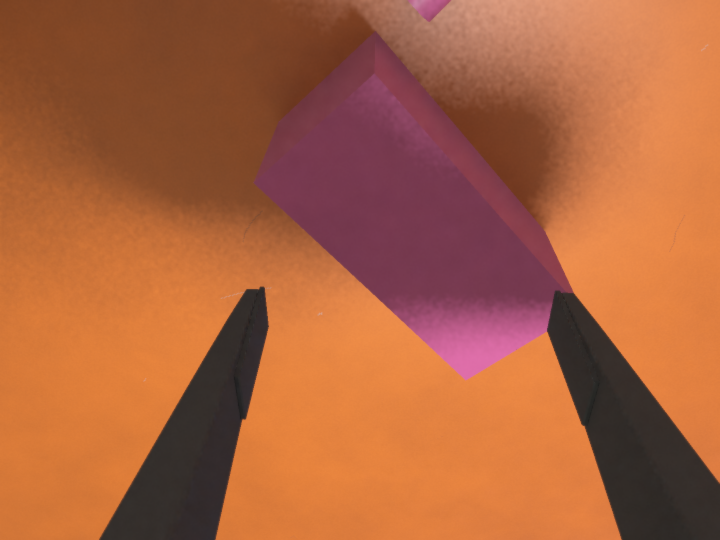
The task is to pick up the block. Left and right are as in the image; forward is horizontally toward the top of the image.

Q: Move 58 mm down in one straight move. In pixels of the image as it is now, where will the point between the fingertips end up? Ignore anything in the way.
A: (401, 216)

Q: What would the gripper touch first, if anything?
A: The block
